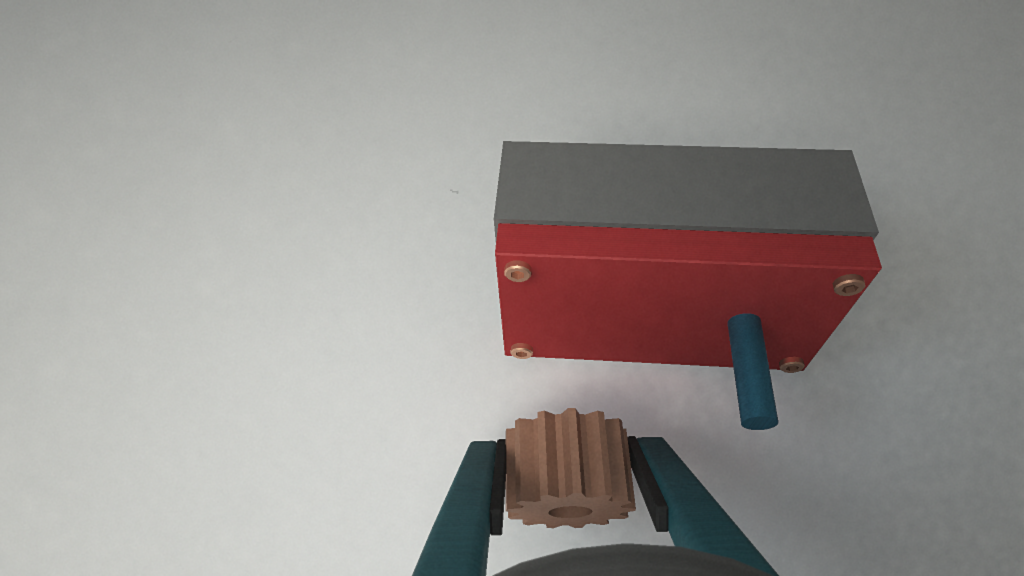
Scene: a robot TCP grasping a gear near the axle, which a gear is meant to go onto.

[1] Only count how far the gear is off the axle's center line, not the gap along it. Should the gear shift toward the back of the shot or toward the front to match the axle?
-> Toward the front
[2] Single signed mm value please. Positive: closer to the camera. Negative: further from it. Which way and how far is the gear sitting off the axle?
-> -1.4
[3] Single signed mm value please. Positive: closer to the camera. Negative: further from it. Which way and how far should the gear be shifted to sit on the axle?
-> 1.4
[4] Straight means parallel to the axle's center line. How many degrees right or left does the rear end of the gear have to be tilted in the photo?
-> 5° left.
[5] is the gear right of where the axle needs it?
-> no
